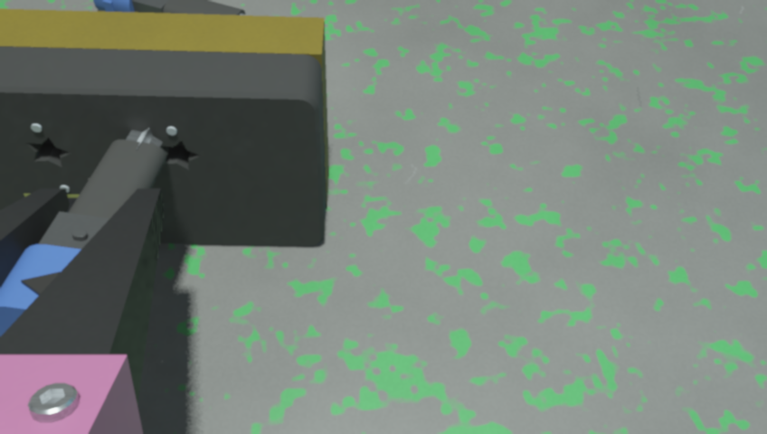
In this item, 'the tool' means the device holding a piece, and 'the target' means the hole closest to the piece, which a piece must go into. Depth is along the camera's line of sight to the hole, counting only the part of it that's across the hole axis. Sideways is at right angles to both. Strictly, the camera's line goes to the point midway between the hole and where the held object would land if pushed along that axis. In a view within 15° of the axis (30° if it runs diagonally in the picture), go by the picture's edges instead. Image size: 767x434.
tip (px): (146, 139)
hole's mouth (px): (178, 155)
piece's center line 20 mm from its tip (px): (111, 200)
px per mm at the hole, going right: 4.9
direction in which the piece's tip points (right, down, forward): [0.07, -0.64, 0.76]

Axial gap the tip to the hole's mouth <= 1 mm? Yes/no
yes
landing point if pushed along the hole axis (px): (147, 136)

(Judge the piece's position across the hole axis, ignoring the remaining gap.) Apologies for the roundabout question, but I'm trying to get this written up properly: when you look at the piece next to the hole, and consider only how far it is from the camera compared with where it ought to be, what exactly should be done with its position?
Move it farther from the camera

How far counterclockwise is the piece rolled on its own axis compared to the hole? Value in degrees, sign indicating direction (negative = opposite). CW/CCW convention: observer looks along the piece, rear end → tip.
-4

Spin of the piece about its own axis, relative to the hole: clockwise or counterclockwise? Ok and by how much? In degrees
4° clockwise

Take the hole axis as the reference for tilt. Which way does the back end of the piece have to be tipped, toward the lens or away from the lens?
Away from the lens

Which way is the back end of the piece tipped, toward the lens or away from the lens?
Toward the lens

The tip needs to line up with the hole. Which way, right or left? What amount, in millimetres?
7.0 mm right

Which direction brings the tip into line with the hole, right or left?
right
